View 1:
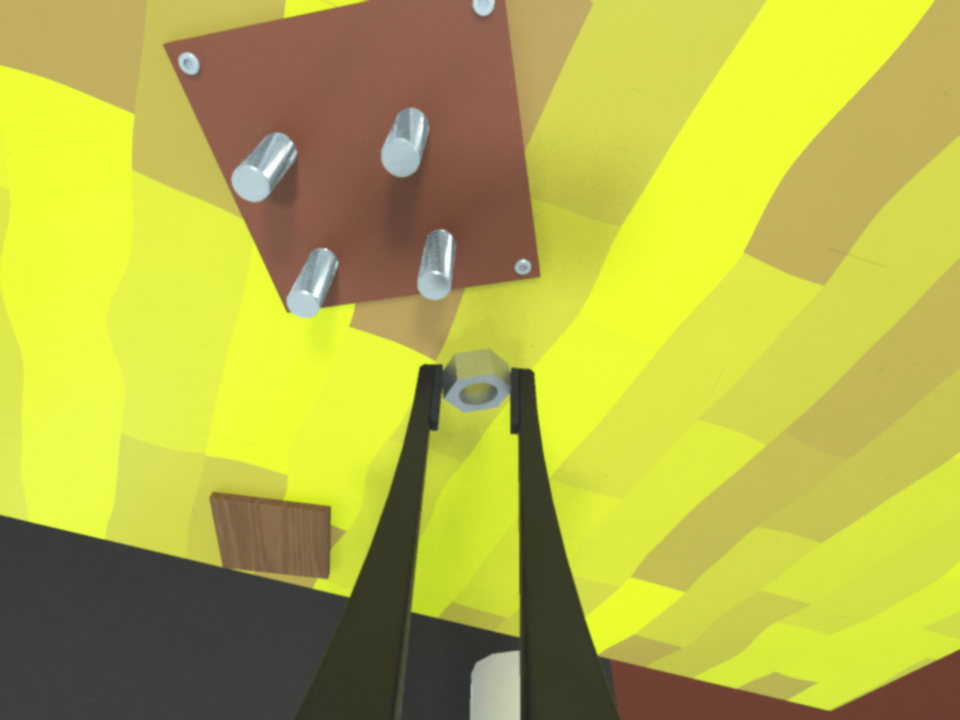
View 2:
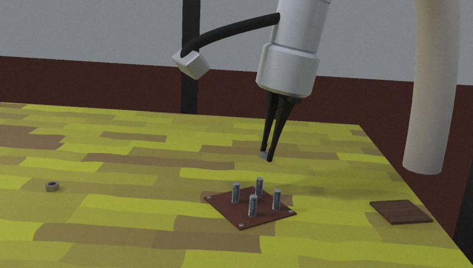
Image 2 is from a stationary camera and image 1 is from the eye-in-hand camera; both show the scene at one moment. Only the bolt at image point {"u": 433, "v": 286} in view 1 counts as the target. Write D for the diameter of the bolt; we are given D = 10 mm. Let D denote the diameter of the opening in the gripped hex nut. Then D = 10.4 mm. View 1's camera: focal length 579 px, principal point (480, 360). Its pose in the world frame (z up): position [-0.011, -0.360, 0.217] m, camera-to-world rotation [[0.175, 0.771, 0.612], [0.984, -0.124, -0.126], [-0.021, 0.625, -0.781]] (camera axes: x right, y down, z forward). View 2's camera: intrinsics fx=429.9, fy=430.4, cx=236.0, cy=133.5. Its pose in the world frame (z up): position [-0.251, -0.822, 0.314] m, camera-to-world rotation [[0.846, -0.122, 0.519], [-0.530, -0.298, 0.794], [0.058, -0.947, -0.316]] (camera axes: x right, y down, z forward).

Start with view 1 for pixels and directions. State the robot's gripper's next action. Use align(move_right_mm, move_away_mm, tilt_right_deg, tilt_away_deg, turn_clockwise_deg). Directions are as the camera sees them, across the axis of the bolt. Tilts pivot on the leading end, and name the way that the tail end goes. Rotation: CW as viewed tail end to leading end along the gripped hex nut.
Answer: align(-13.5, -9.8, -10, -14, 0)
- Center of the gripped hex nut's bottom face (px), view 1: (474, 368)
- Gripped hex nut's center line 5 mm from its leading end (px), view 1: (476, 383)
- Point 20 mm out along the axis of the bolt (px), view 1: (427, 326)
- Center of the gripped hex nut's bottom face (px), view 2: (264, 158)
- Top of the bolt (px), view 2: (259, 178)
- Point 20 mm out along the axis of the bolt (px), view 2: (261, 164)
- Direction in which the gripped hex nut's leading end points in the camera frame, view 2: [-0.23, 0.97, 0.09]
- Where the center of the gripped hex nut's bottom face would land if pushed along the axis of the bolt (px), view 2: (263, 173)
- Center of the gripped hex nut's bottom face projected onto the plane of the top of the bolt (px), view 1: (476, 318)
